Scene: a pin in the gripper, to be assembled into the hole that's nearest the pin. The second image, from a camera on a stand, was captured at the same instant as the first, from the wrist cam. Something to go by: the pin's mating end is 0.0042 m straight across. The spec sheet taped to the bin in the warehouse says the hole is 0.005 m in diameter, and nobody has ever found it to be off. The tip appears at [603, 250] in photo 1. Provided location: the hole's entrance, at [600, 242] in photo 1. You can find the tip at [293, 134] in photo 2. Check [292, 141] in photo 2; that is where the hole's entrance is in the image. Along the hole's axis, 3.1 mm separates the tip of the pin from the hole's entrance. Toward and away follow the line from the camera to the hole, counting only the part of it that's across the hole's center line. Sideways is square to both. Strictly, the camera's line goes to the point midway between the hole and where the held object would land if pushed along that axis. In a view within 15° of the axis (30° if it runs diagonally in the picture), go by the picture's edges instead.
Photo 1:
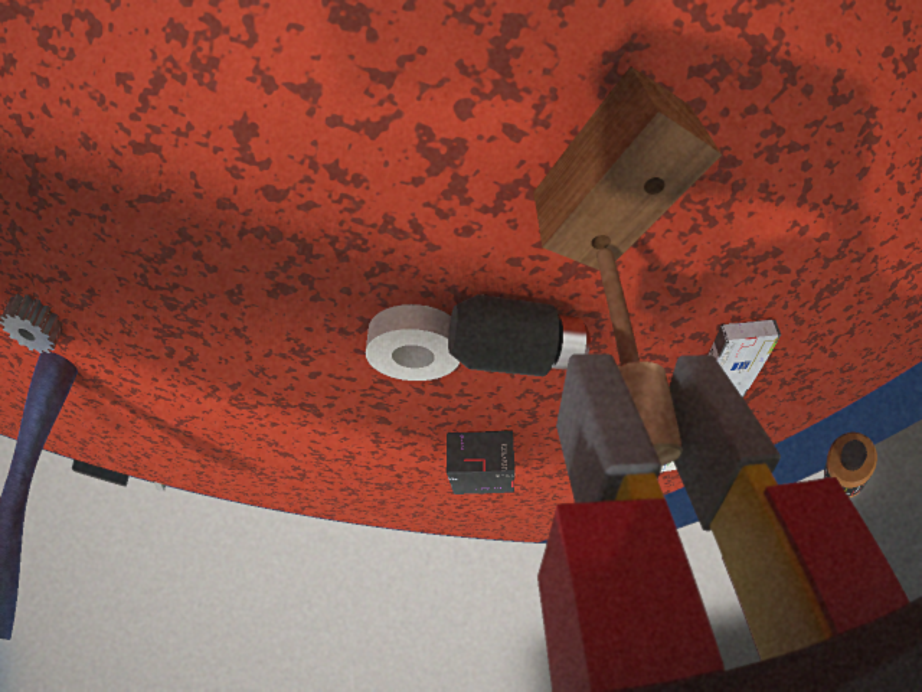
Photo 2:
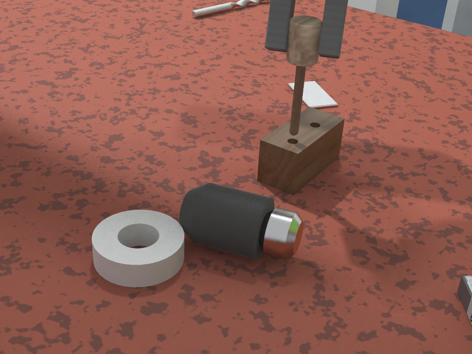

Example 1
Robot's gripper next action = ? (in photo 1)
It's lined up and straight, so push it straight in.
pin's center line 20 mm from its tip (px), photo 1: [619, 315]
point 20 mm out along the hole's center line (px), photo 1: [616, 305]
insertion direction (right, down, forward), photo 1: [0.00, -0.83, 0.55]
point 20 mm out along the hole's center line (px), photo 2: [297, 101]
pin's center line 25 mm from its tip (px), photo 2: [299, 83]
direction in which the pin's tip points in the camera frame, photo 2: [-0.05, 0.85, 0.53]
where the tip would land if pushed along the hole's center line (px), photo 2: [292, 140]
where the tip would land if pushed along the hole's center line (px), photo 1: [601, 241]
